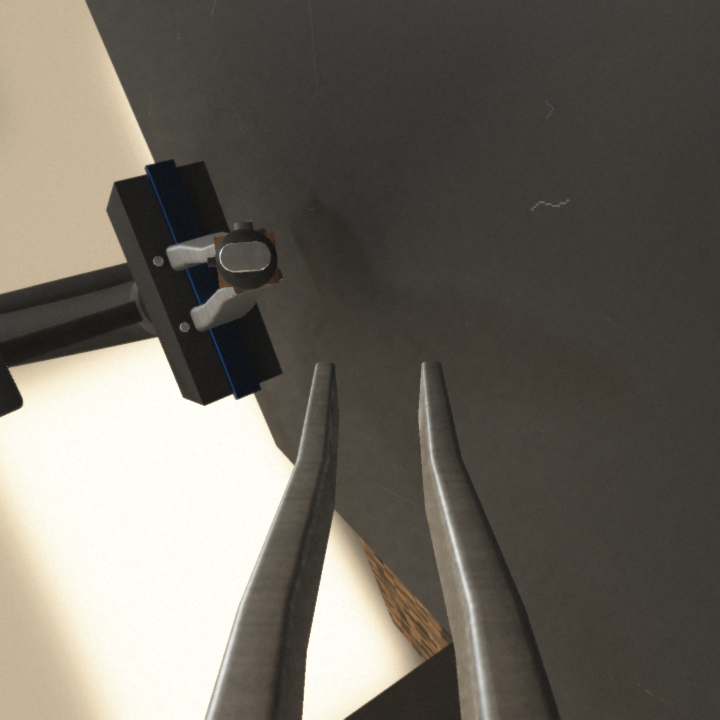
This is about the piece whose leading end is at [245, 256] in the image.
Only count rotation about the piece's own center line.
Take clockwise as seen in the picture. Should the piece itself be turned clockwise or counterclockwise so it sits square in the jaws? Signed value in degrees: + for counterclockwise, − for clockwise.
14
